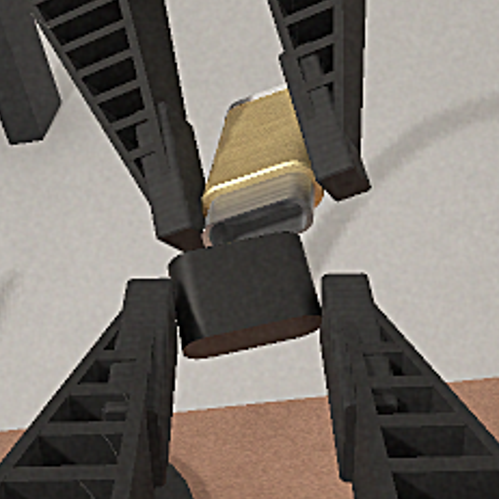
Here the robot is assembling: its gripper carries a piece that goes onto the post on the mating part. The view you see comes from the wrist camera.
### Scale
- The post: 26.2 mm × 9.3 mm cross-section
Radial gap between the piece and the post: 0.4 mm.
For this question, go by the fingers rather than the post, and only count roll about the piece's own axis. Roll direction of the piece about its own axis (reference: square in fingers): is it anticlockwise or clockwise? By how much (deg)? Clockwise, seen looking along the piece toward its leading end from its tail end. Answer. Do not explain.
1° anticlockwise
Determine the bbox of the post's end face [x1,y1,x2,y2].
[203, 198, 312, 256]
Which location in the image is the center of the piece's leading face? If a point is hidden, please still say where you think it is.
[234, 253]
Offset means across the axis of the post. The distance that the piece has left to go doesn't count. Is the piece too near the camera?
No
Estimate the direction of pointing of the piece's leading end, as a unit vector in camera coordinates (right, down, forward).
[-0.21, -0.78, 0.59]
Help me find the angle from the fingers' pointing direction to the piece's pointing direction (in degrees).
31
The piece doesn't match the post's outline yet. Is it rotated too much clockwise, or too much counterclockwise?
It's rotated too much clockwise.
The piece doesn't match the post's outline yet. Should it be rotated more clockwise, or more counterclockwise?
It should be rotated more counterclockwise.
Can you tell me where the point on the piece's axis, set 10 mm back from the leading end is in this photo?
[244, 296]
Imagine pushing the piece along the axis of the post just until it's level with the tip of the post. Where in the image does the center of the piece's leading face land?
[238, 232]
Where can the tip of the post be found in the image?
[257, 227]
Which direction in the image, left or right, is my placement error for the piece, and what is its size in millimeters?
Left, 4 mm
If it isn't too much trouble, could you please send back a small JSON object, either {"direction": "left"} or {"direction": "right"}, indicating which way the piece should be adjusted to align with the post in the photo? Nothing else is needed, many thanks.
{"direction": "right"}
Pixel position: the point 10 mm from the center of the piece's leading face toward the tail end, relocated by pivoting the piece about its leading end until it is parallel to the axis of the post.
[229, 280]
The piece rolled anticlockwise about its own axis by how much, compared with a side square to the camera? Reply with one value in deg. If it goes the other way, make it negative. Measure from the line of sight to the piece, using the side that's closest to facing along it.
-4
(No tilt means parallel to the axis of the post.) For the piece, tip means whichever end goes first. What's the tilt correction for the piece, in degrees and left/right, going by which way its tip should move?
21° right
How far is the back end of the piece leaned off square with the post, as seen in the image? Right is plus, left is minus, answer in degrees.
21°
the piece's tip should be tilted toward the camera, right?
no
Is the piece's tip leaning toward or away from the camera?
It's leaning toward the camera.
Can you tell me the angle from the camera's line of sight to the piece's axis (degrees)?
65
